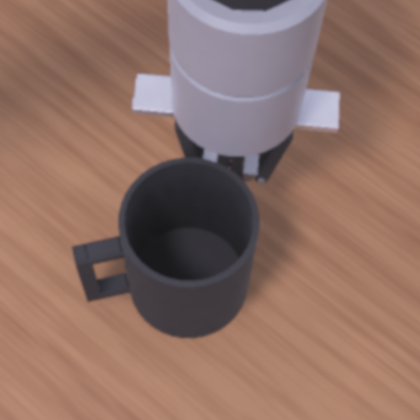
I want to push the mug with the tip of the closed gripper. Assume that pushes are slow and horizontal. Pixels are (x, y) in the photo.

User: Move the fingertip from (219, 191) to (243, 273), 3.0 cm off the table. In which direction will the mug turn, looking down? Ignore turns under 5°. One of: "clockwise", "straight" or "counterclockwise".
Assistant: clockwise
